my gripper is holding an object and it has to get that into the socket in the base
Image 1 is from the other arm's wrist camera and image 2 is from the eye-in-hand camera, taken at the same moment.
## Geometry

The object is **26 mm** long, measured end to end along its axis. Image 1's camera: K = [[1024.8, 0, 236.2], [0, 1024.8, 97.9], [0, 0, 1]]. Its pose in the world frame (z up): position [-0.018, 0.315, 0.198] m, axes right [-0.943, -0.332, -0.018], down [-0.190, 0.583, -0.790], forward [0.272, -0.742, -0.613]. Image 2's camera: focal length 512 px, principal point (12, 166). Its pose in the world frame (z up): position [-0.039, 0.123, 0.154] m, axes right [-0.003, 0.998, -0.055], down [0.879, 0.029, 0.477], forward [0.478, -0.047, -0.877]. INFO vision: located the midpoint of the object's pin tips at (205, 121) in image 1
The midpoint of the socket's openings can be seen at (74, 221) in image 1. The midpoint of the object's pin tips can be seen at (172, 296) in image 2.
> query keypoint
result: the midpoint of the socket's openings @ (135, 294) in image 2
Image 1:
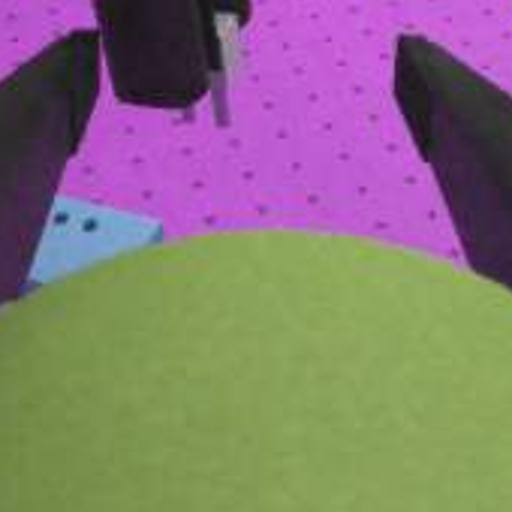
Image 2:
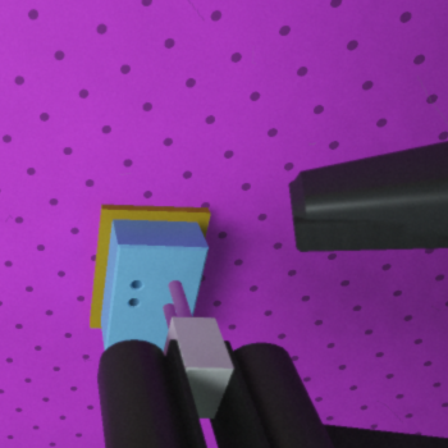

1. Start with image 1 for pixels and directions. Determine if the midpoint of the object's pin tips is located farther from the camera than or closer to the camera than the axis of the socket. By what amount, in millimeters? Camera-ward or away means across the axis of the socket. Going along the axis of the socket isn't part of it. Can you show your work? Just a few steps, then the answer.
Image 1: leading end at (205, 121), socket at (74, 221)
Image 2: leading end at (172, 296), socket at (135, 294)
Let g be the gap along the axis, d the offset away from image 1's camera, and s the offset to the right in image 1
s ≈ 32.4 mm
In image 1 it looks 16.3 mm out along the axis: 0.72 g + 0.69 d - 0.06 s = 16.3
In image 2 it looks 8.3 mm across the axis (right is positive): -0.98 d - 0.2 s = 8.3
Solving: g = 39.8 mm, d = -15.1 mm
Answer: 15.1 mm closer
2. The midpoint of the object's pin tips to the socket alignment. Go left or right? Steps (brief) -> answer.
Leading end at (205, 121), socket at (74, 221)
Gap along the axis ≈ 39.8 mm
Pushed straight in, it lands at (211, 250)
Its miss has a component of 133.5 px right
Scale that way ≈ 4.13 px/mm
Offset = 133.5 / 4.13 = 32.3 mm
Answer: left
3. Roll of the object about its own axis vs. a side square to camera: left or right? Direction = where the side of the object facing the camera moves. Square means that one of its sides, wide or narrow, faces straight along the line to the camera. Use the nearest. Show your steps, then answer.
Across its leading end, its midline runs from (182, 118) to (229, 124)
Square to the camera, that would run from (180, 125) to (231, 117)
So it's rolled about 27° left
Answer: left
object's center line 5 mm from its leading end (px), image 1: (202, 103)
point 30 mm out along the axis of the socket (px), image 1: (59, 128)
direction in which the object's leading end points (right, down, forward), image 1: [0.11, 0.79, 0.60]
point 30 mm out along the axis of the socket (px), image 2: (151, 366)
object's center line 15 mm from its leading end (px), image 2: (187, 349)
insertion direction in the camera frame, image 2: [0.05, -0.48, 0.88]
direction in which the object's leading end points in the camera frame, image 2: [0.03, -0.56, 0.83]
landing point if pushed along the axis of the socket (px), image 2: (144, 206)
